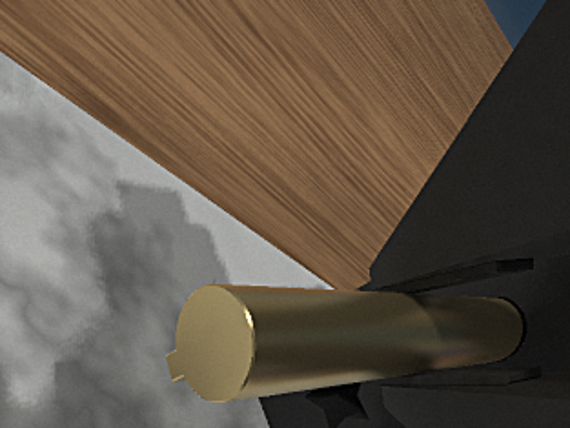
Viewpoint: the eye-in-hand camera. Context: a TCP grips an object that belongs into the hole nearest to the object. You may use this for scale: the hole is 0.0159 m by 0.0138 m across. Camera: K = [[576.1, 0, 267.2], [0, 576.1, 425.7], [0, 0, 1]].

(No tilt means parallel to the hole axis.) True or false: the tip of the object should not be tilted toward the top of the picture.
False
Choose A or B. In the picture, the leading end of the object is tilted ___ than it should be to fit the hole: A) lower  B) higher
A
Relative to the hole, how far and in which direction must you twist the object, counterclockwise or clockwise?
Twist it 3° counterclockwise.
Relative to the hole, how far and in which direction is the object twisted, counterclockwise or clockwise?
It's twisted 3° clockwise.
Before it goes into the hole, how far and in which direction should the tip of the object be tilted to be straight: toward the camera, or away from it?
4° away from the camera
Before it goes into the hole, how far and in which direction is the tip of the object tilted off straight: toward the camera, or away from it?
4° toward the camera
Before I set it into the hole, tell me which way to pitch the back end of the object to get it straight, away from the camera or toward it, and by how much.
Toward the camera by 4°
